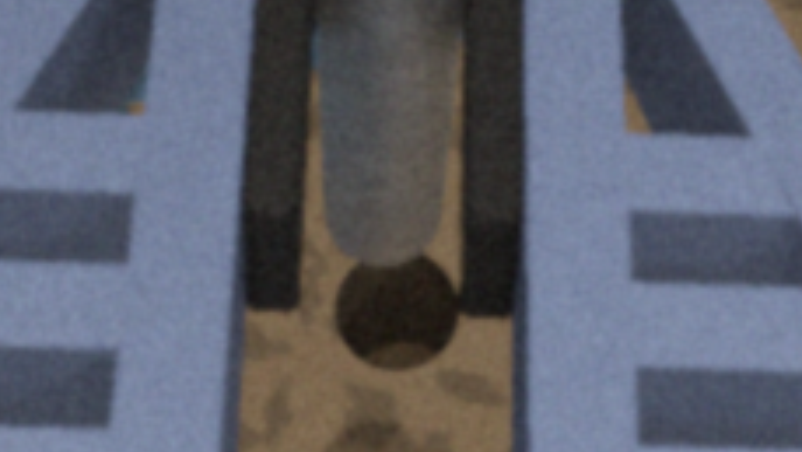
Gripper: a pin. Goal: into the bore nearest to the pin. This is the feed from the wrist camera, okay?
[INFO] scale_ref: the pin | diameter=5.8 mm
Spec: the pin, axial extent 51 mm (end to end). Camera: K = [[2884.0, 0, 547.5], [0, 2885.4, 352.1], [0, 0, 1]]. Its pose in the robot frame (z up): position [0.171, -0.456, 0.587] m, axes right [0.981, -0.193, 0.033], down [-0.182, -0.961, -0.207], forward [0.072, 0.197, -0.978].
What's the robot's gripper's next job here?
It's lined up and straight, so guide it straight in.

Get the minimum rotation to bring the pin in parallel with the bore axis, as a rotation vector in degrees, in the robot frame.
[0, -2, 0]

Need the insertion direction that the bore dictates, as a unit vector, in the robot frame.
[0.00, 0.00, -1.00]

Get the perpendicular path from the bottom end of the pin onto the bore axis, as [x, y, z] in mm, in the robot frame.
[0.3, -0.2, 0.0]

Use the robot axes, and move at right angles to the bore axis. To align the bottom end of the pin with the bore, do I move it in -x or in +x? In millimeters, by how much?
+x, 0.3 mm

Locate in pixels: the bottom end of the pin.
[383, 209]

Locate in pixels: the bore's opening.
[397, 309]

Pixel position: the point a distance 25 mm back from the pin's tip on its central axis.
[388, 46]

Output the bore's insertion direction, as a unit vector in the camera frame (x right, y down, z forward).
[-0.03, 0.21, 0.98]

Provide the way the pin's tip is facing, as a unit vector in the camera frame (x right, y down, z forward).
[-0.06, 0.22, 0.97]

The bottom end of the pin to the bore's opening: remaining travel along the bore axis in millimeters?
Can't tell exactly from nearly end-on: about 12 to 29 mm. A side view would help.

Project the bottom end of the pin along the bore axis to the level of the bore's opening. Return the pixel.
[391, 307]
